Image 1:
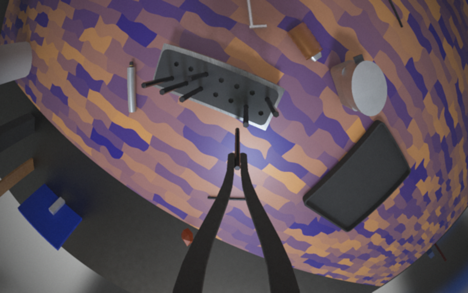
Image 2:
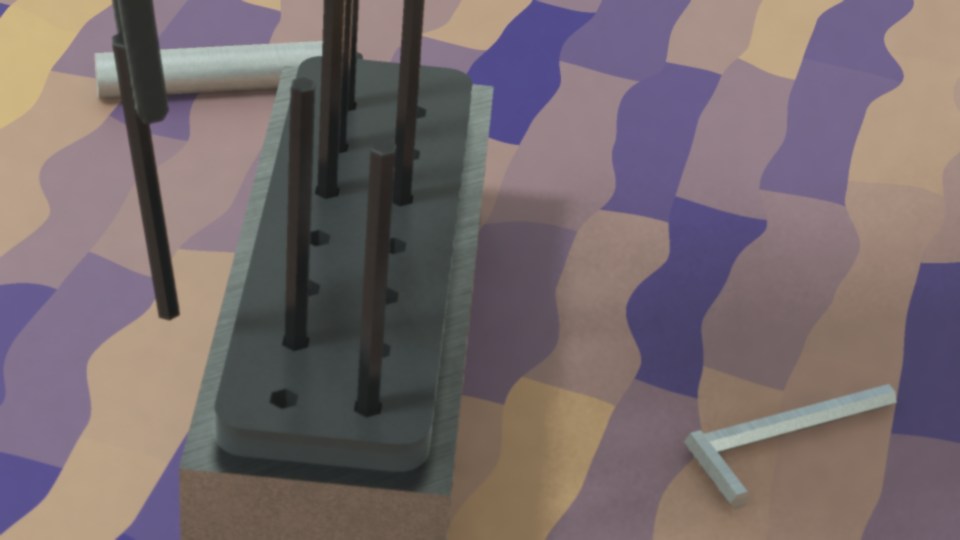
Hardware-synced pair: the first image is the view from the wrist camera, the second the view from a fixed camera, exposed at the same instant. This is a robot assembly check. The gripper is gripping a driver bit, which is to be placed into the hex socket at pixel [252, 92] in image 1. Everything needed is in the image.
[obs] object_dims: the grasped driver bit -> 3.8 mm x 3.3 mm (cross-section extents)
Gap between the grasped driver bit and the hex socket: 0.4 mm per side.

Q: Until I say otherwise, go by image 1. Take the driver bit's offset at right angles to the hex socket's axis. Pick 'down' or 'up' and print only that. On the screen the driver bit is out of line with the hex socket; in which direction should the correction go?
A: up

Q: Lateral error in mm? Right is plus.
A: -11.5 mm

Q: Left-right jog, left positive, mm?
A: -11.5 mm

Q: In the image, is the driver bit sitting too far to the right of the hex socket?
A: No

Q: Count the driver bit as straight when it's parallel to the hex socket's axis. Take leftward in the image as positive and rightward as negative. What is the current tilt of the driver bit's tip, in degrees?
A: 3°

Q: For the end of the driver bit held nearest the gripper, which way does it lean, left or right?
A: right

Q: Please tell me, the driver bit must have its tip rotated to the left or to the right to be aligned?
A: To the right.

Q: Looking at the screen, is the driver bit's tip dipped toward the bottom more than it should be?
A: No

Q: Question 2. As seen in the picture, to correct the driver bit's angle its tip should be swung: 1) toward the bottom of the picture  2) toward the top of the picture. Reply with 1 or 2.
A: 1

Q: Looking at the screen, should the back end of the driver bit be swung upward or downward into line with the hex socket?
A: upward

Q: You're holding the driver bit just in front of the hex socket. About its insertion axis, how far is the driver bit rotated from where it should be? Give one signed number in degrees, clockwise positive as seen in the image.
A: -14°

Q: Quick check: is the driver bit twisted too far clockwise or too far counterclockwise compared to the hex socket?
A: counterclockwise
